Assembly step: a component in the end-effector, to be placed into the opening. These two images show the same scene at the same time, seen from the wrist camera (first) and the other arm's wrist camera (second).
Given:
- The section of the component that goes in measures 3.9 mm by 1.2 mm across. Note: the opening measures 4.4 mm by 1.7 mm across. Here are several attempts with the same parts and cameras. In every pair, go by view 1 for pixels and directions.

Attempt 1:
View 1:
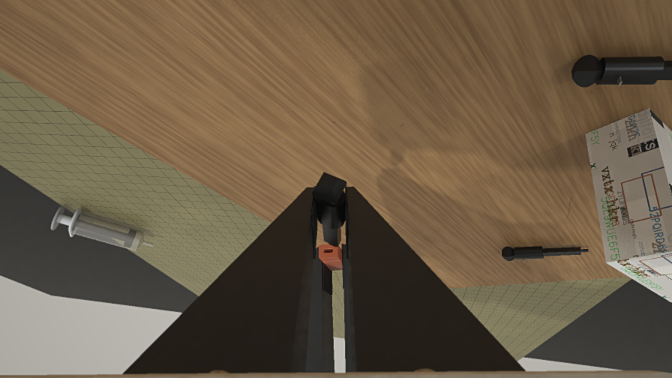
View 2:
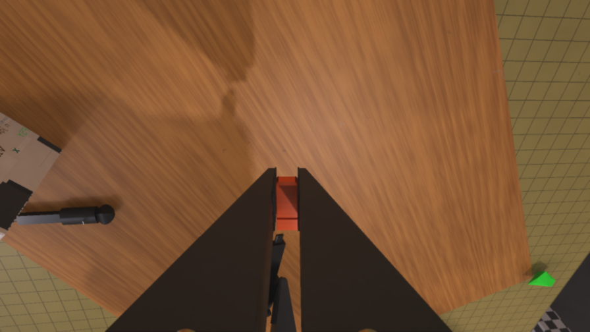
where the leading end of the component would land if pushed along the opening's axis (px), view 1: (335, 248)

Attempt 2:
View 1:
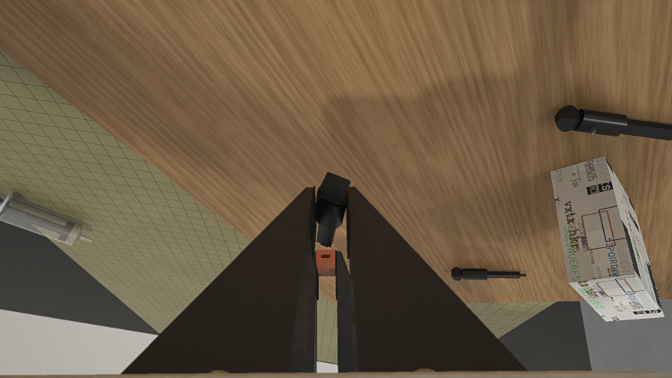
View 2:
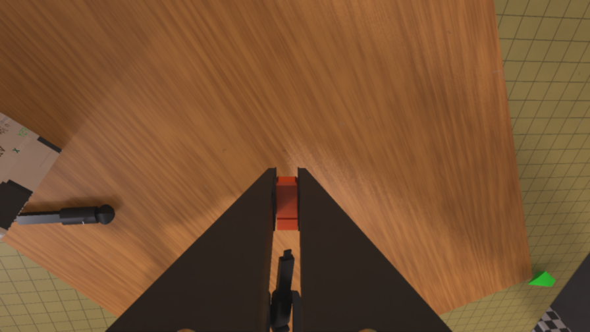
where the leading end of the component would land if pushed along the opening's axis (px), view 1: (325, 255)

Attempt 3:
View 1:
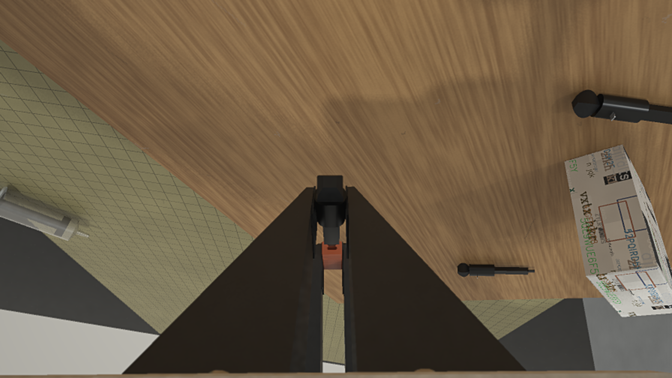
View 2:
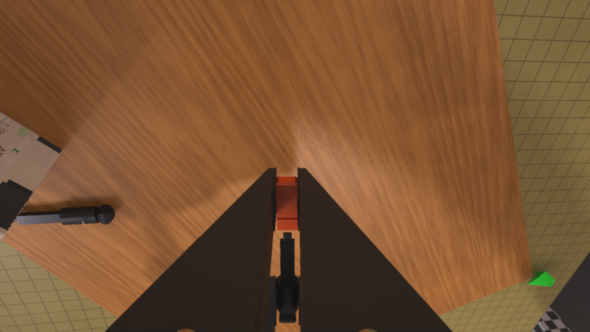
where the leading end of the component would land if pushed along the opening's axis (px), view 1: (332, 247)

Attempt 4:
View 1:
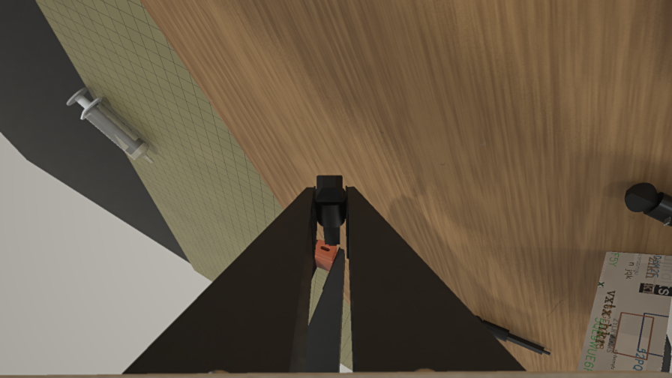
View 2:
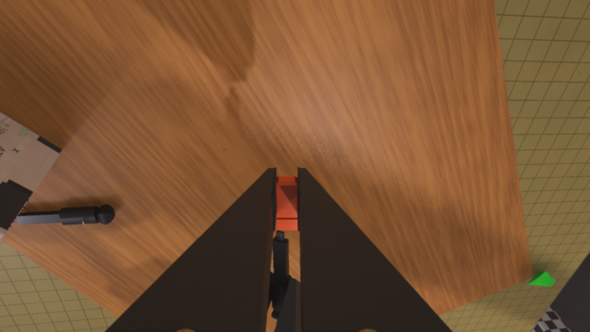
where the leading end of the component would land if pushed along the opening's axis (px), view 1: (332, 248)

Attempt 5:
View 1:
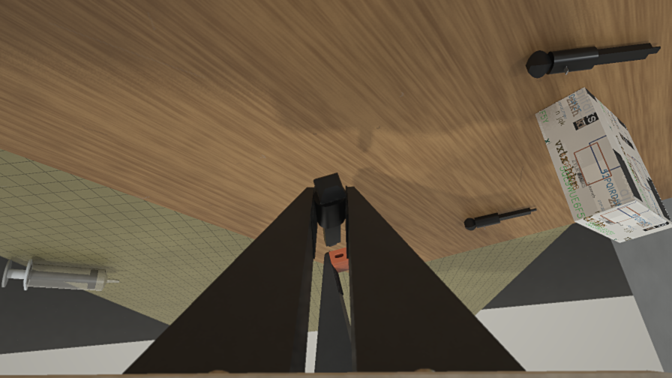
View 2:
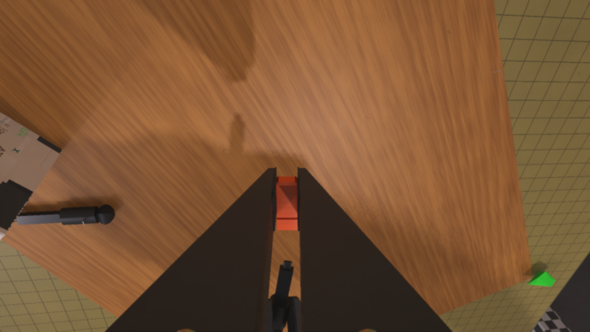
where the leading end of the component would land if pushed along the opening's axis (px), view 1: (338, 255)

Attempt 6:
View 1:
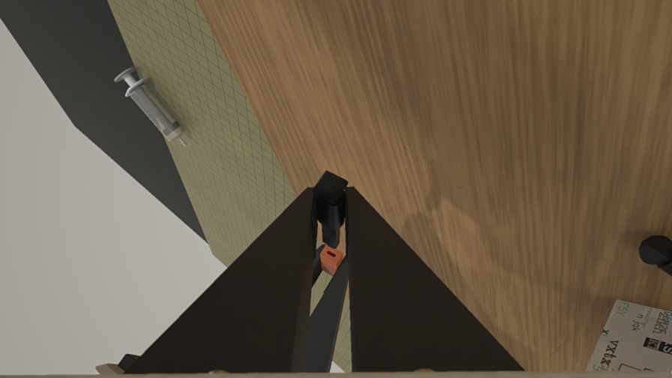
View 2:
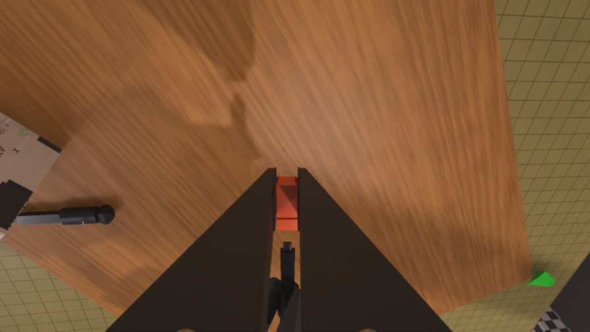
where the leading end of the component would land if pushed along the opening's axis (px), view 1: (331, 253)
